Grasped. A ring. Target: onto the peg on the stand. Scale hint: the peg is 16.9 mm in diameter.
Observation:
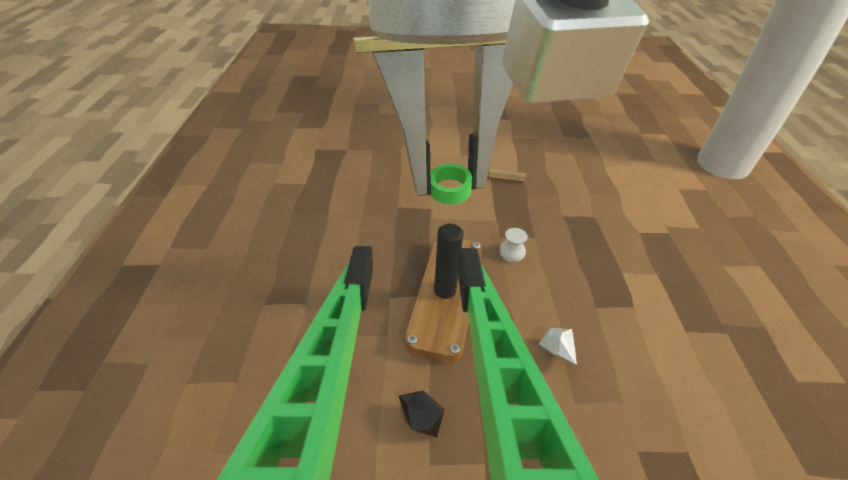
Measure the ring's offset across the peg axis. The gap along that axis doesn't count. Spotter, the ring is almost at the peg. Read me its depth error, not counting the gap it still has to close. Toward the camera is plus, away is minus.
-13.1 mm

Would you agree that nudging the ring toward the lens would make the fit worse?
No

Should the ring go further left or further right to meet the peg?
right

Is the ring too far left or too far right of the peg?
left

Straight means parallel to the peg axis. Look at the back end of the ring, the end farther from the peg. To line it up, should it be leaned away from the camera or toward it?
Away

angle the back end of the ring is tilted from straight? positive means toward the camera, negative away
+5°
